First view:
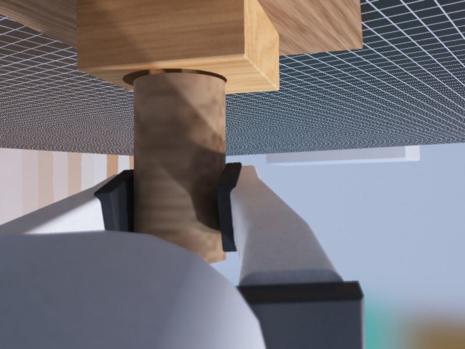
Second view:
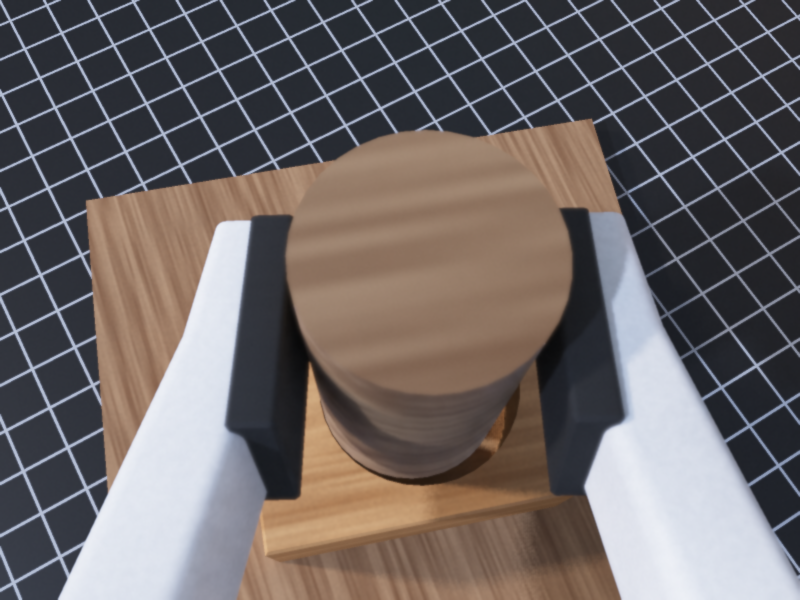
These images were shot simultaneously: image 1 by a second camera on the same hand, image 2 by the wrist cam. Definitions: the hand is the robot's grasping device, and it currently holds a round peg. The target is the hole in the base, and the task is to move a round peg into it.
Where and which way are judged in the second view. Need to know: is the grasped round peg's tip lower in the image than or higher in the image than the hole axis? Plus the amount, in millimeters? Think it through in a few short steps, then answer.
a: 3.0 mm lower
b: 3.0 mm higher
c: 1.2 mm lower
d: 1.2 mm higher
Leading end at (409, 388), hole at (419, 383)
Gap along the axis ≈ 1.2 mm
Pushed straight in, it lands at (409, 390)
Its miss has a component of 6.8 px toward the bottom of the picture
Scale that way ≈ 5.48 px/mm
Offset = 6.8 / 5.48 = 1.2 mm
Final answer: c

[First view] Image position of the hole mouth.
(175, 80)

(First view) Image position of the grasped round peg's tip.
(179, 83)

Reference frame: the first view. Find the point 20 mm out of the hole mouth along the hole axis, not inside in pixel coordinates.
(175, 138)

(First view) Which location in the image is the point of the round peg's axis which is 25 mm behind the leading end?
(180, 156)

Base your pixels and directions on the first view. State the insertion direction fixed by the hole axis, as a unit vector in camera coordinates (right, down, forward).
[-0.01, -1.00, 0.03]

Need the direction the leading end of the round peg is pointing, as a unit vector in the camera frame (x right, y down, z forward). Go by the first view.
[-0.01, -1.00, 0.02]

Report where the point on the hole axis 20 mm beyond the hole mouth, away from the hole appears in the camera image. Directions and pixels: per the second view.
(425, 351)

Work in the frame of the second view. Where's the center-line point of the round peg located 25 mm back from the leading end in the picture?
(415, 347)

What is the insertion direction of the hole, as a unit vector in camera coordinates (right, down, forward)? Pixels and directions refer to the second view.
[-0.02, 0.34, 0.94]

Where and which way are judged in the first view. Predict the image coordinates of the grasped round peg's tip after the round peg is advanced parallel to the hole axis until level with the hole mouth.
(179, 79)

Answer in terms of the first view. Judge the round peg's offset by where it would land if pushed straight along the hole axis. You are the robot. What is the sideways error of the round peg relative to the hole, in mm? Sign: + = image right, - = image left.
+1.5 mm
